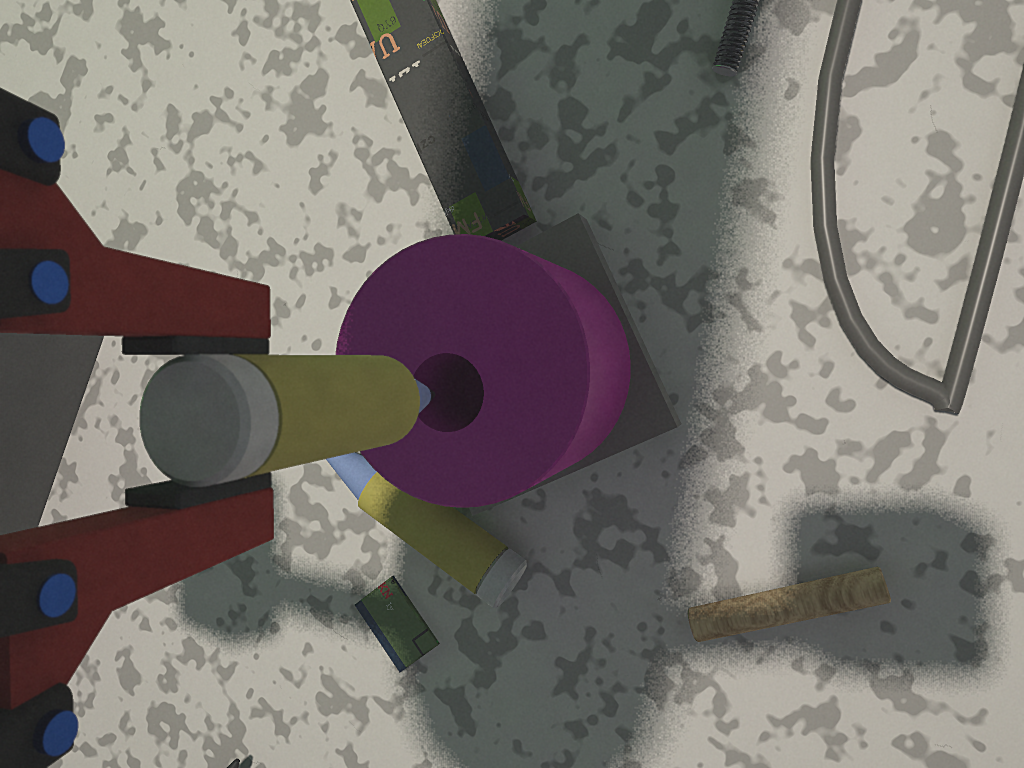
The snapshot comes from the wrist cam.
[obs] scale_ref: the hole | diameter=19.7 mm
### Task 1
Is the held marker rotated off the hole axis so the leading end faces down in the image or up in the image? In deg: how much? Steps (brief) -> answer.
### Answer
Leading end at (431, 394)
50 mm back along its center line: (322, 406)
If it were straight, that would be at (322, 406)
The difference has a component of 0.0 px up in the image
At about 5.6 px/mm, that's 0.0 / 5.6 = 0.0 mm
Its tail end leans asin(0.0 / 50) = 0° that way
Answer: 0°
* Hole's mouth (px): (446, 392)
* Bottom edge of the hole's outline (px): (450, 432)
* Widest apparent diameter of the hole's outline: 79 px
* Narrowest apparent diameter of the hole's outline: 73 px
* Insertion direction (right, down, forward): [0.30, -0.03, 0.95]
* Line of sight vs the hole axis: 22°
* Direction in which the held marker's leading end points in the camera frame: [0.30, -0.03, 0.95]
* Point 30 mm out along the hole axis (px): (393, 398)
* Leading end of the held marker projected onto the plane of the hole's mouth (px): (447, 392)
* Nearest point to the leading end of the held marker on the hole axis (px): (431, 394)
